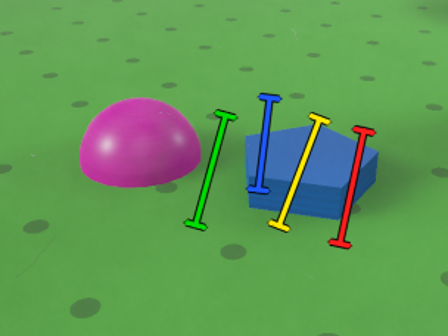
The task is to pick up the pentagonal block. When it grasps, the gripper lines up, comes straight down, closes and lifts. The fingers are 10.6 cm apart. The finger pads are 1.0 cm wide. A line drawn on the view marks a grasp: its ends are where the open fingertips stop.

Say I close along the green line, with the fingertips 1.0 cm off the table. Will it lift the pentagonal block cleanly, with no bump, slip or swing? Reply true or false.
false
